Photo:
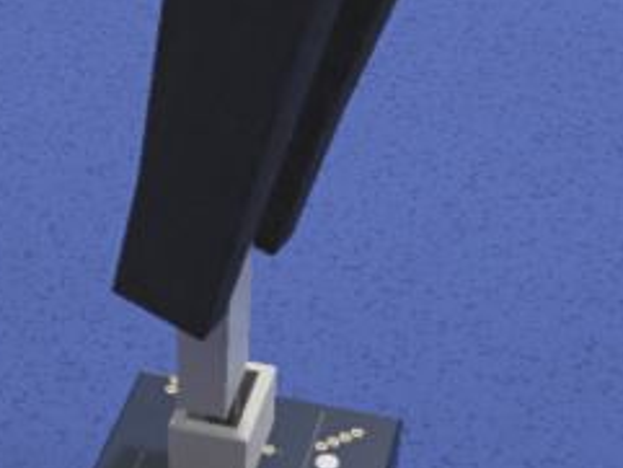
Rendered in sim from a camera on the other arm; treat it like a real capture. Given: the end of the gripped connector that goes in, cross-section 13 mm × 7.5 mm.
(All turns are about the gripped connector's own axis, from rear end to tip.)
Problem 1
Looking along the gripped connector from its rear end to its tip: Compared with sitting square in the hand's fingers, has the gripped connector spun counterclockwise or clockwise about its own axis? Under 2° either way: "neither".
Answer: Counterclockwise
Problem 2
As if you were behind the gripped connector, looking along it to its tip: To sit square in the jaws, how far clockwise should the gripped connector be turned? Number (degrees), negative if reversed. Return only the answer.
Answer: 12
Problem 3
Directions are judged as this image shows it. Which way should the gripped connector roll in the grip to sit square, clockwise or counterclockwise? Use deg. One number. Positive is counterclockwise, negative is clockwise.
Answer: -12
